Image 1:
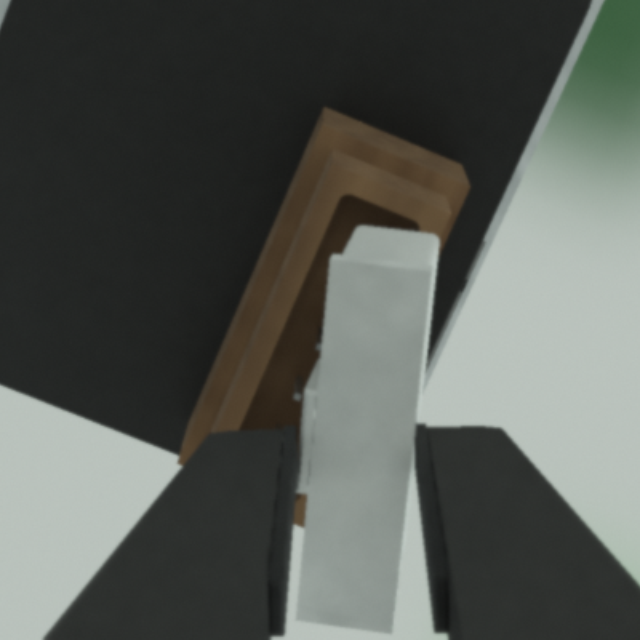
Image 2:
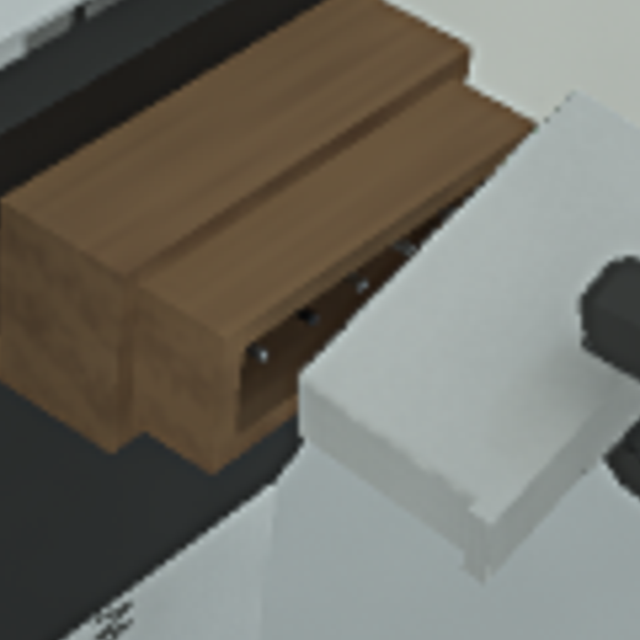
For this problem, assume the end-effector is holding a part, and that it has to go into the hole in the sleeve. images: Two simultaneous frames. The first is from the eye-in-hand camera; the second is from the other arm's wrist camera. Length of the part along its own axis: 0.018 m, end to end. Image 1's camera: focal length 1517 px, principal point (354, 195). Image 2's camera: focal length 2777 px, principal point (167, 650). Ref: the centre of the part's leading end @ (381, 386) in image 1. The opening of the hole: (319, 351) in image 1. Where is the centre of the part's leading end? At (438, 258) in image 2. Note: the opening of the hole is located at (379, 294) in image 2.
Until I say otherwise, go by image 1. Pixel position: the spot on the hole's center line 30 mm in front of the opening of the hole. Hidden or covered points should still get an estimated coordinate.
(314, 462)
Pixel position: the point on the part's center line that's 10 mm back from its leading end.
(371, 420)
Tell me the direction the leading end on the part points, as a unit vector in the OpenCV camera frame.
[0.11, -0.19, 0.97]
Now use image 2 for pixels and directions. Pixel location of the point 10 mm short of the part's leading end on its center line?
(545, 331)
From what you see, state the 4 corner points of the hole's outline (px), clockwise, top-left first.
(243, 348), (517, 156), (500, 246), (233, 439)
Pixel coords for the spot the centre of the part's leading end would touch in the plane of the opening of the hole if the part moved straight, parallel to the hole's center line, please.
(385, 228)
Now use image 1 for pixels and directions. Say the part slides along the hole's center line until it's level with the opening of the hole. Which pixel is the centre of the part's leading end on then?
(380, 370)
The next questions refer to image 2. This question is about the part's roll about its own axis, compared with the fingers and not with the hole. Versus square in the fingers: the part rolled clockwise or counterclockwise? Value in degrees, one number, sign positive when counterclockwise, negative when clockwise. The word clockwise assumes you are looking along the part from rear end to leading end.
-6.6
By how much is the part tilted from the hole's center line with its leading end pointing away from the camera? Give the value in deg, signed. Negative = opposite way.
-5.8
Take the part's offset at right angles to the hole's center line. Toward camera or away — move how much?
5 mm away from the camera.
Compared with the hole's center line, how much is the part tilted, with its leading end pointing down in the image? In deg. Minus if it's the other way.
-3.7
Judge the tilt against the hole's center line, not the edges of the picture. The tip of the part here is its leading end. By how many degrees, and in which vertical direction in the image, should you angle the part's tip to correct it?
3.7° down
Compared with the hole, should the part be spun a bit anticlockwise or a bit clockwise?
clockwise
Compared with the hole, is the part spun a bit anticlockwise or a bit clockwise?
anticlockwise
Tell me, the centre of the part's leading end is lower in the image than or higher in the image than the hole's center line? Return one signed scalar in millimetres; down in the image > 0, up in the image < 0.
-4
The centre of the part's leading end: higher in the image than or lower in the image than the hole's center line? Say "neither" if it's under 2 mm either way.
Higher
